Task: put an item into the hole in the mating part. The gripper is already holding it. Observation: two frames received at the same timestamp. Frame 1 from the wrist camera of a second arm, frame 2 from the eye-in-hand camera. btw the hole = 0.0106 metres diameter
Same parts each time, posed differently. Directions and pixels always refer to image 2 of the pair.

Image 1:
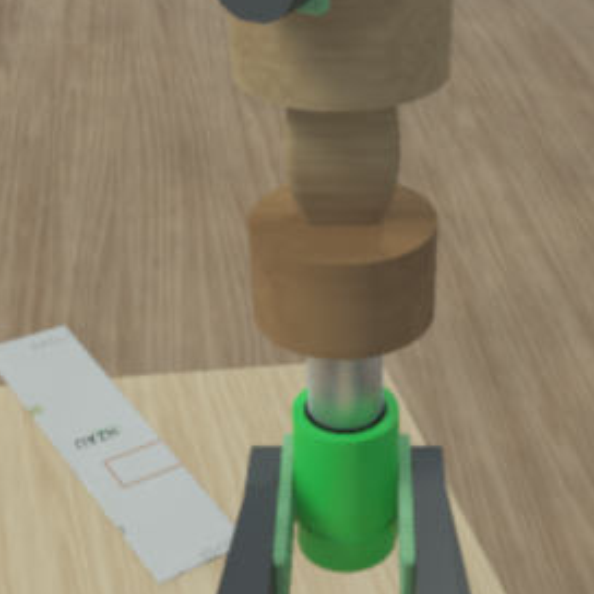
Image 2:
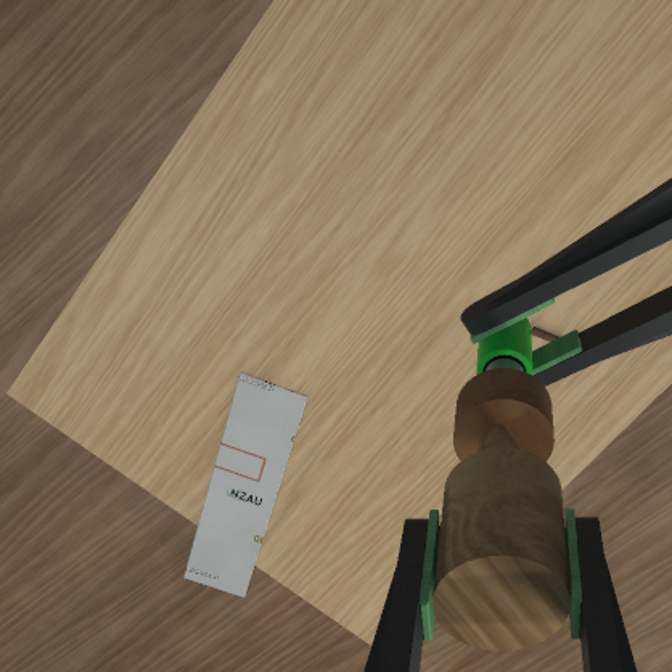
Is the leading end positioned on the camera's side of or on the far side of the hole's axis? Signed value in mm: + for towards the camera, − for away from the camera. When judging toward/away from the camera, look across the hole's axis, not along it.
0.0

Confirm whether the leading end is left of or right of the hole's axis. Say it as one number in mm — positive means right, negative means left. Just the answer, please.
0.0
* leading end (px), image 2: (504, 374)
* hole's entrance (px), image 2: (504, 374)

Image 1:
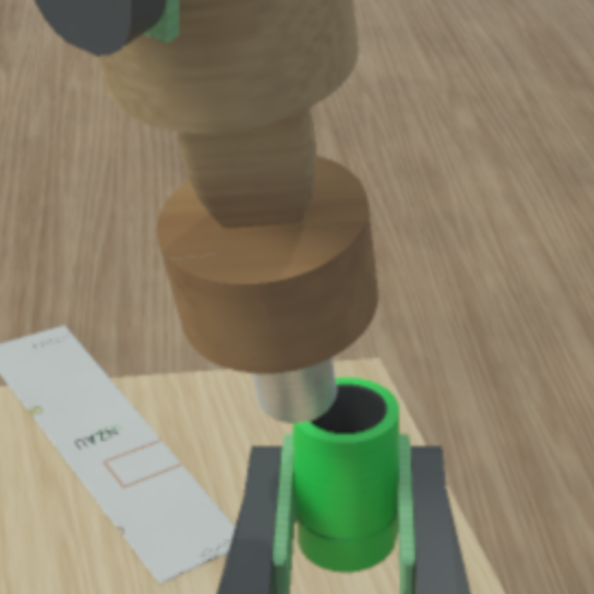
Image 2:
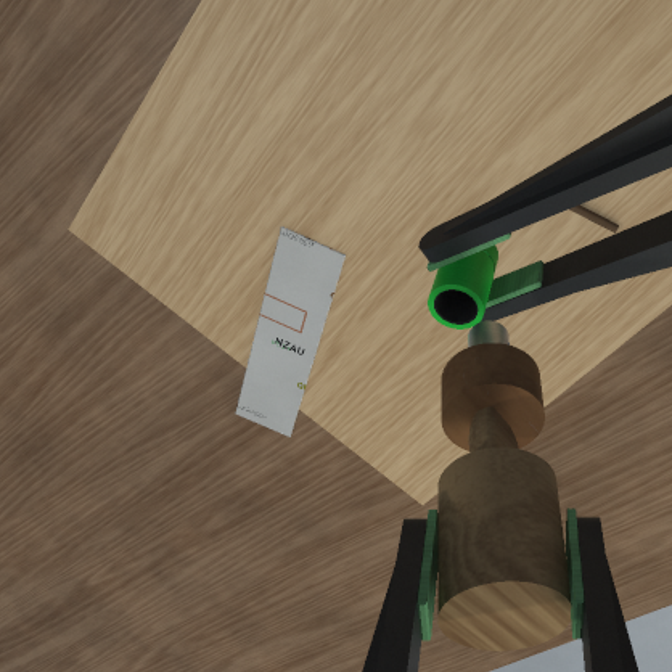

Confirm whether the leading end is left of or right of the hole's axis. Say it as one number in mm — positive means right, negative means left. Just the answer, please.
+9.7
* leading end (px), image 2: (488, 335)
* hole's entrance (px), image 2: (455, 307)

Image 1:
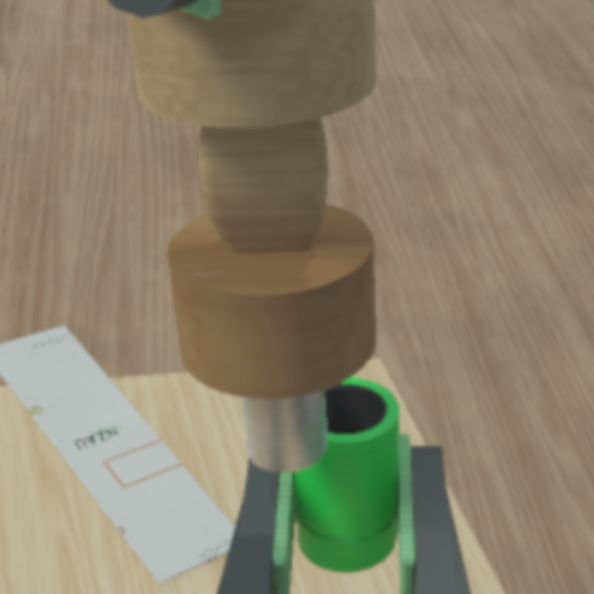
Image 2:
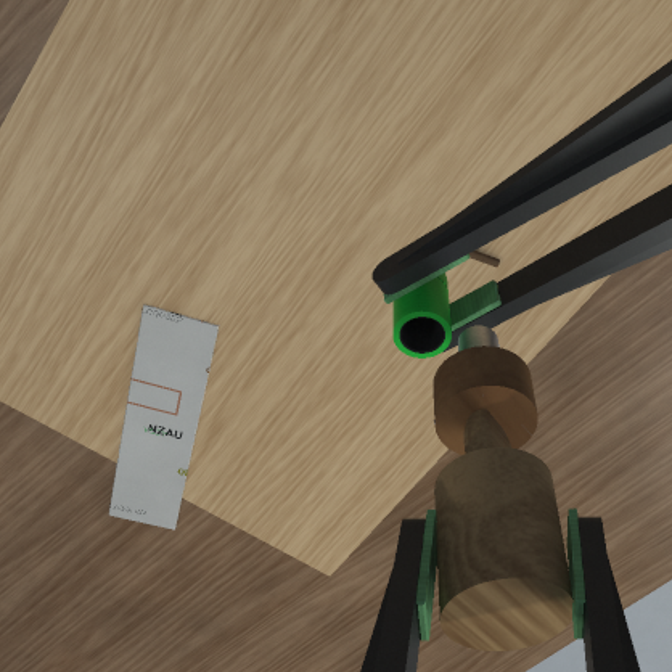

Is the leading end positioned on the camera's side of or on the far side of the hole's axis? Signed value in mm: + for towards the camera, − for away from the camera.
-0.9

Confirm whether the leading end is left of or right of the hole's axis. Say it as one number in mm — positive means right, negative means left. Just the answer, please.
+13.6
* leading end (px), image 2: (477, 340)
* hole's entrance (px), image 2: (422, 335)

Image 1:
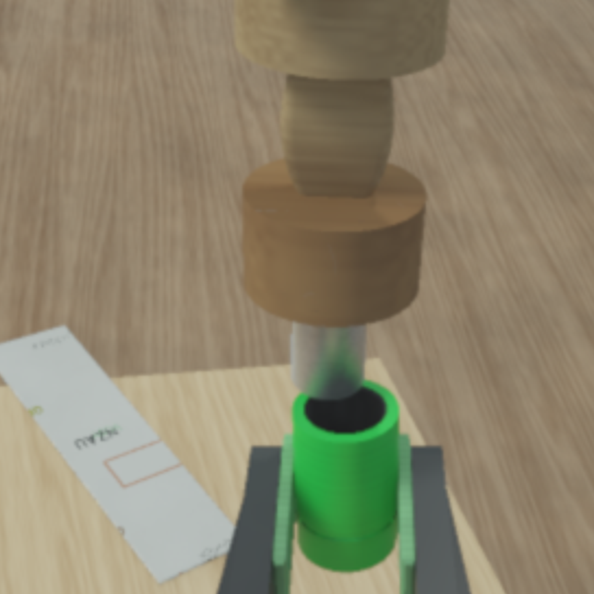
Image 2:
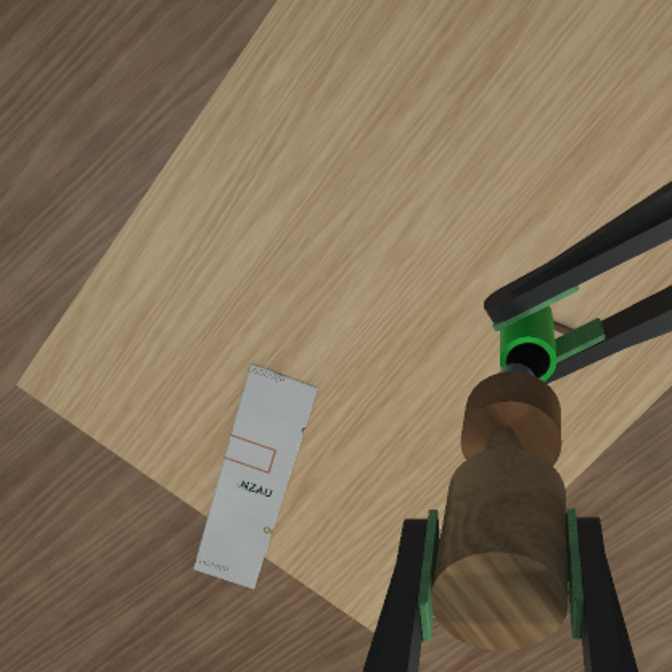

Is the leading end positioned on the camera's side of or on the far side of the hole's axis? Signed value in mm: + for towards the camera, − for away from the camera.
-4.6

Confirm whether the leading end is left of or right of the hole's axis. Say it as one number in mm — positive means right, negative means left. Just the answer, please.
-3.3
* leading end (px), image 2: (515, 379)
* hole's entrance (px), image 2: (528, 361)

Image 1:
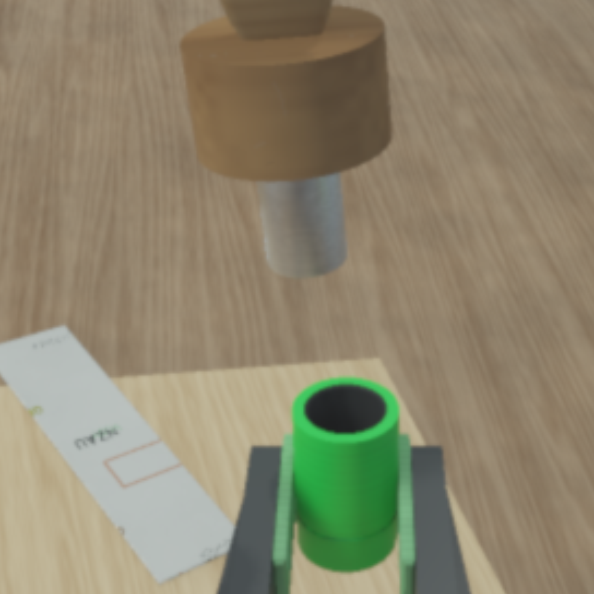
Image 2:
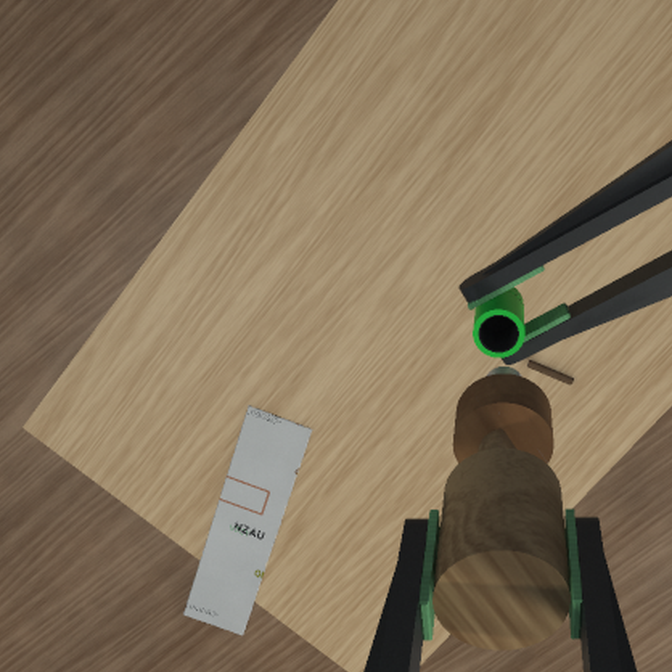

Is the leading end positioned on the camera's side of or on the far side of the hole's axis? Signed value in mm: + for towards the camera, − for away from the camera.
-4.1

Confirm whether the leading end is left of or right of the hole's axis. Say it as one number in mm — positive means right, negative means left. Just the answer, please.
+1.8
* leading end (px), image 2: (504, 382)
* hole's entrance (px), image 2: (498, 334)
